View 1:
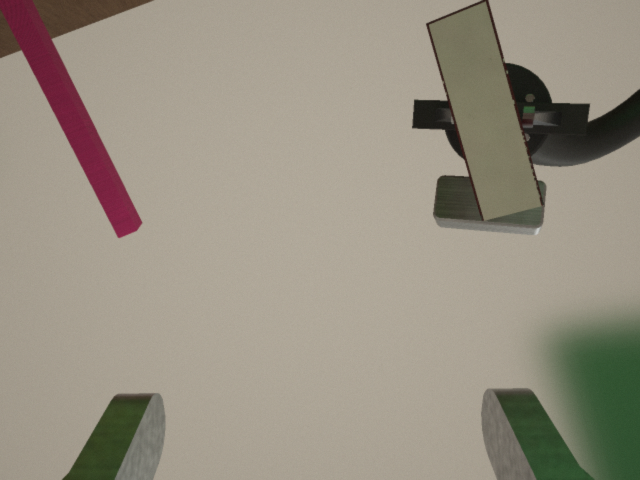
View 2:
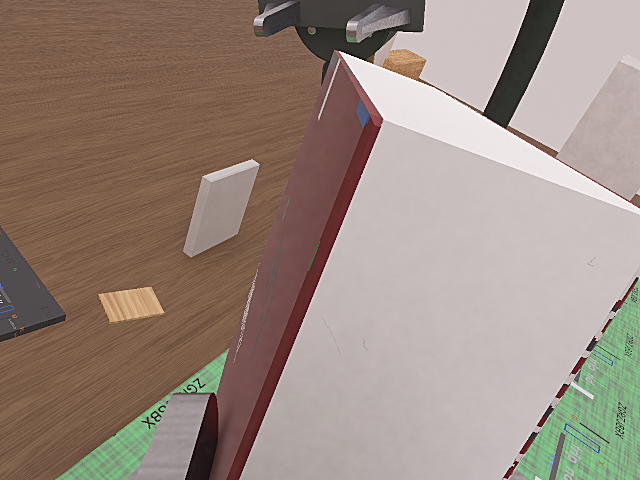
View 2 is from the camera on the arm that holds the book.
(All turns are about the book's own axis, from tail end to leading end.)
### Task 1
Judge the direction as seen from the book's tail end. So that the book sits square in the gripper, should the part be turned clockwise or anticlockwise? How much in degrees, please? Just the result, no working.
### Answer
21° anticlockwise
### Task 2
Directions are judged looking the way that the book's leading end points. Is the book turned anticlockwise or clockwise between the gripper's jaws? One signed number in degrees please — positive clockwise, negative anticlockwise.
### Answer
21
